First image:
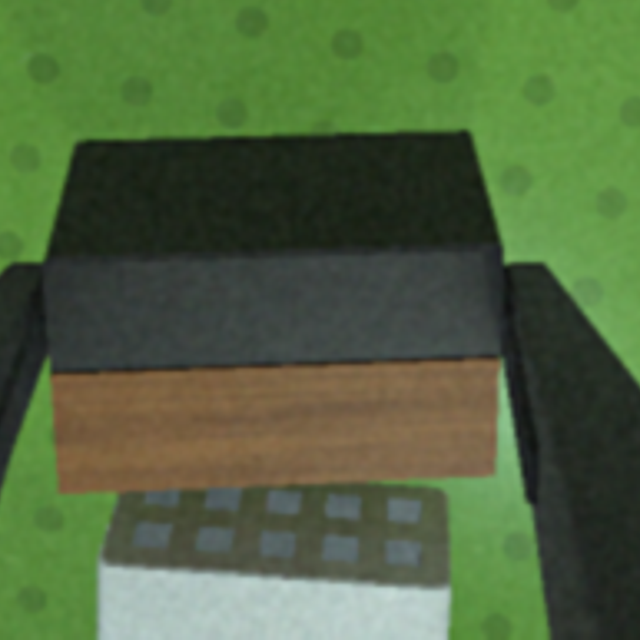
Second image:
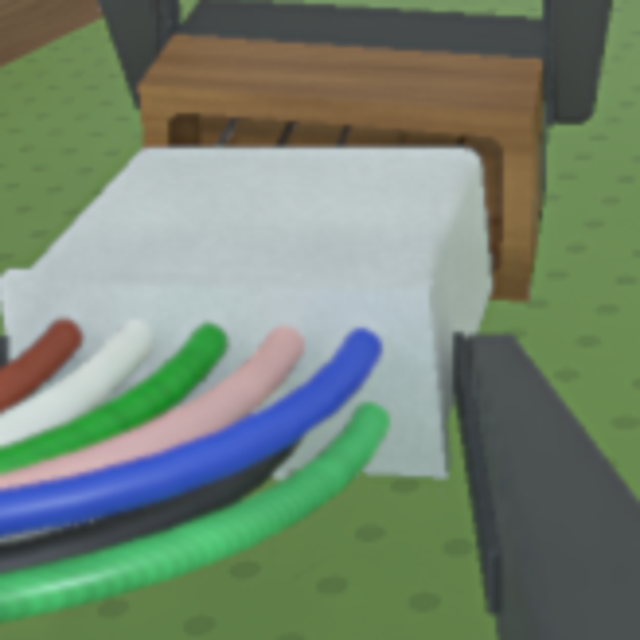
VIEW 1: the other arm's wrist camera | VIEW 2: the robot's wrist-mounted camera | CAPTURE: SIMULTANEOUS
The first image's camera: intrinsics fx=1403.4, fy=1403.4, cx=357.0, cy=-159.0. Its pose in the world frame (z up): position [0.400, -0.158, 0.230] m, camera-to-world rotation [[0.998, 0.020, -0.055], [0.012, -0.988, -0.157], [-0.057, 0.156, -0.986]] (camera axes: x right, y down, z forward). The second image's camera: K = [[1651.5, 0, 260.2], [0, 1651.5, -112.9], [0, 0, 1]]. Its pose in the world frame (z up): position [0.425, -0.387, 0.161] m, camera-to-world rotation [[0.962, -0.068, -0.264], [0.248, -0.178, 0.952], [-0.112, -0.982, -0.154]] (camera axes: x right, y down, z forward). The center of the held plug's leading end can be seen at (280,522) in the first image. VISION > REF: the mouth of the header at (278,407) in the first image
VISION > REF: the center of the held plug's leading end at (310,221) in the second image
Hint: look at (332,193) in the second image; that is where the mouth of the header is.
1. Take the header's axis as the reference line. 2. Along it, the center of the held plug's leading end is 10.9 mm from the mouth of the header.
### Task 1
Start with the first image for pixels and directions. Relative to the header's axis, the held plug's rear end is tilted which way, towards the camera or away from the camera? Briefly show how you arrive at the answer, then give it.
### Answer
Leading end at (280,522)
10 mm back along its center line: (276,612)
If it were straight, that would be at (281,604)
The difference has a component of 7.6 px towards the camera
At about 8.25 px/mm, that's 7.6 / 8.25 = 0.9 mm
Its rear end leans asin(0.9 / 10) = 5° that way, so its leading end points away from the camera
Final answer: Towards

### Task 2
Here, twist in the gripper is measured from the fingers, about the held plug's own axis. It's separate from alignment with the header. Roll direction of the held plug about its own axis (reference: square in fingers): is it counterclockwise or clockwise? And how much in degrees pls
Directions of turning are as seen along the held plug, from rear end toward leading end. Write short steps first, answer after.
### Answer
Across its leading end, its midline runs from (111,510) to (450,534)
Square in the fingers, that would run from (109,521) to (449,524)
So it's rolled about 5° counterclockwise
Final answer: 5° counterclockwise

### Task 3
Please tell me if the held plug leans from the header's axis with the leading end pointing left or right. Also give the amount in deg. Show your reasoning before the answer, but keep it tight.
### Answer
Leading end at (280,522)
10 mm back along its center line: (276,612)
If it were straight, that would be at (281,604)
The difference has a component of 5.0 px left
At about 10.14 px/mm, that's 5.0 / 10.14 = 0.5 mm
Its rear end leans asin(0.5 / 10) = 3° that way, so its leading end points right
Final answer: 3° right

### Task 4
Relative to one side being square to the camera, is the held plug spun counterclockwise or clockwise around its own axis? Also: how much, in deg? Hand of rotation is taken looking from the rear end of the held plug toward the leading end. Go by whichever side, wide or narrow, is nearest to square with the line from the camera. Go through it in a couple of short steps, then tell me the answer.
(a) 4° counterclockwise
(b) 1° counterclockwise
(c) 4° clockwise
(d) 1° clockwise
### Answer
Across its leading end, its midline runs from (111,510) to (450,534)
Square to the camera, that would run from (109,518) to (449,526)
So it's rolled about 4° counterclockwise
Final answer: a

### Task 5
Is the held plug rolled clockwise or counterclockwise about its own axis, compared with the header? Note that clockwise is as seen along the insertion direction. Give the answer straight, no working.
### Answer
Counterclockwise

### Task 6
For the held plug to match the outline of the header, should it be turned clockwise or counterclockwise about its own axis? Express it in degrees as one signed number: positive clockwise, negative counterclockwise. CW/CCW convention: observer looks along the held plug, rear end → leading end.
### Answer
6

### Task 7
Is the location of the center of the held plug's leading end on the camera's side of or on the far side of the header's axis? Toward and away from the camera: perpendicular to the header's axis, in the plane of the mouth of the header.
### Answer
Camera's side

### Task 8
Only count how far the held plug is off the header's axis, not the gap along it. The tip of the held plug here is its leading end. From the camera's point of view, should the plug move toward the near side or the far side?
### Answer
Toward the far side.

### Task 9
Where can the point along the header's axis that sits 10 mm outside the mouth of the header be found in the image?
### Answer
(279,491)

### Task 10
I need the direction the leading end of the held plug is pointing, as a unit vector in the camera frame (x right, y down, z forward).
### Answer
[0.05, -0.98, -0.20]

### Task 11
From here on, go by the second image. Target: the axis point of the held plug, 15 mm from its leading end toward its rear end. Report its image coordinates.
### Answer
(265,294)

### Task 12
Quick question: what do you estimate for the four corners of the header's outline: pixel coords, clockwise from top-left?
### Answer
(166,111), (504,137), (501,276), (173,244)

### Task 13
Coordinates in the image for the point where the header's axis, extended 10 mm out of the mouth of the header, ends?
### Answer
(312,244)

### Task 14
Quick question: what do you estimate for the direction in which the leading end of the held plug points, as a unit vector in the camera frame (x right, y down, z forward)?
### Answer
[0.28, -0.22, 0.93]

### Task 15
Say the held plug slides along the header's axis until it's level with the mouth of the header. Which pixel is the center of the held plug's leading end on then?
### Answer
(332,165)

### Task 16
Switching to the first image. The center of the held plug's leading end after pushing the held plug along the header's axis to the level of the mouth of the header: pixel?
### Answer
(279,428)
